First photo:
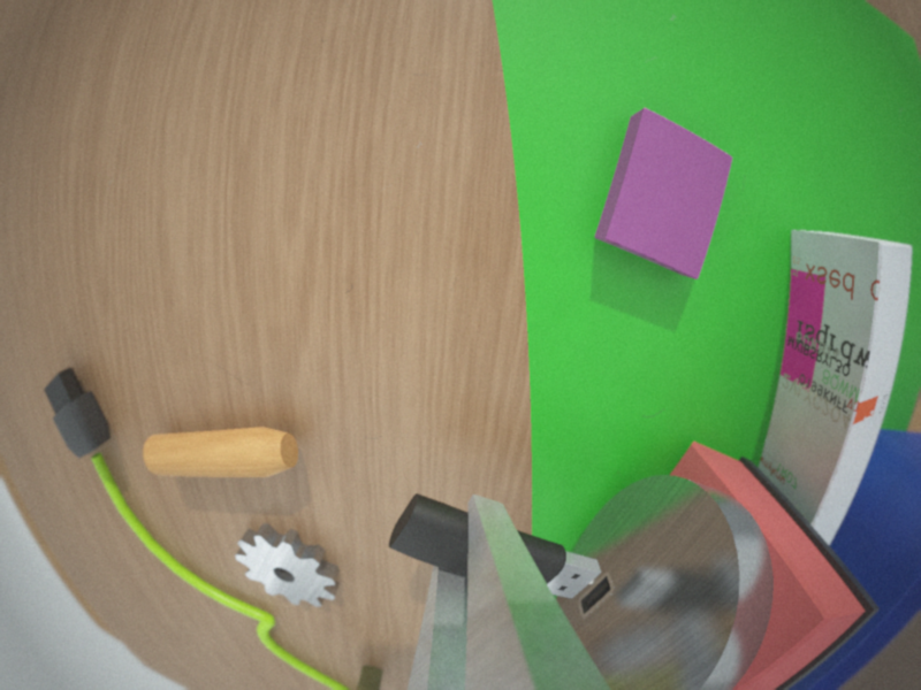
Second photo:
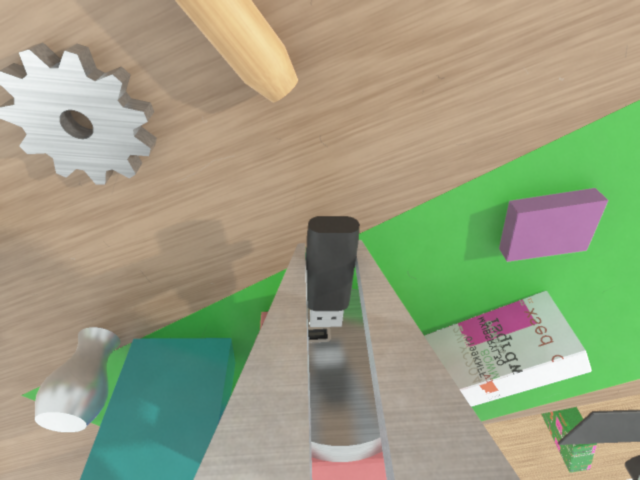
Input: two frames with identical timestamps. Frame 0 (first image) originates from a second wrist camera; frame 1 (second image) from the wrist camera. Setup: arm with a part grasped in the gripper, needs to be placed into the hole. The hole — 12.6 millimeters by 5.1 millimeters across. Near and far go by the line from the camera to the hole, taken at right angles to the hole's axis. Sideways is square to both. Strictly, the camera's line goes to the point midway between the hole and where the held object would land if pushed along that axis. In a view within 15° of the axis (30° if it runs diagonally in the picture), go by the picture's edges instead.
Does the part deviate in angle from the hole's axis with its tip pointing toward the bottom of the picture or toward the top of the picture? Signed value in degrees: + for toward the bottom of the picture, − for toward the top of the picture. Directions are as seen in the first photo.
2
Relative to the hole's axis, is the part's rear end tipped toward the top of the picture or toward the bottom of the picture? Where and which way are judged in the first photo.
up
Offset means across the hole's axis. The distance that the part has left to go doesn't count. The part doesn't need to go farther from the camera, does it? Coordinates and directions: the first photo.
Yes, it does.
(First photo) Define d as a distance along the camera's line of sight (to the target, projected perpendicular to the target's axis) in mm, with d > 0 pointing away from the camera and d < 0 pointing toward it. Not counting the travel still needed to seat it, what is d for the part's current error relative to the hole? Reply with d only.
-4.1
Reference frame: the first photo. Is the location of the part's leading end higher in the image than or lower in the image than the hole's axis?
higher
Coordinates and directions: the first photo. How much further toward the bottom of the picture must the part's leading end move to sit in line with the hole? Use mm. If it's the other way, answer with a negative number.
3.8
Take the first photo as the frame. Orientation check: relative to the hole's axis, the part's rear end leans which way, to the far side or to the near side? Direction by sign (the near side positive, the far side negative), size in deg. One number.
4
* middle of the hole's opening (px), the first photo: [595, 595]
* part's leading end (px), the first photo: [584, 579]
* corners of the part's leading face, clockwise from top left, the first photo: [568, 586], [597, 559], [601, 572], [571, 599]
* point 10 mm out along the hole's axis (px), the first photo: [565, 590]
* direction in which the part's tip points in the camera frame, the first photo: [0.88, 0.45, 0.13]
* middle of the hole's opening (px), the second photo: [312, 334]
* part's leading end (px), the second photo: [325, 322]
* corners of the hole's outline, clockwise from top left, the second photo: [296, 330], [327, 328], [328, 339], [296, 341]
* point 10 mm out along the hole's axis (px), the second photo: [310, 319]
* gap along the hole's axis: 7.8 mm
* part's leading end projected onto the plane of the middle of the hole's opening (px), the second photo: [326, 334]
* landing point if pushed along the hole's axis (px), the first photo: [607, 583]
